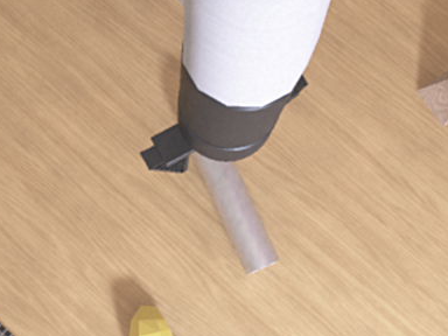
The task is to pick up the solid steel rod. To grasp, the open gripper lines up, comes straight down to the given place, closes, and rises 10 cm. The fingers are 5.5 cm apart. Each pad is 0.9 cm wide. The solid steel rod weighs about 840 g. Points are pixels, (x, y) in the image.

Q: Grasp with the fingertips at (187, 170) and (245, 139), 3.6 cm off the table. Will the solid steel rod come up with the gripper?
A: No
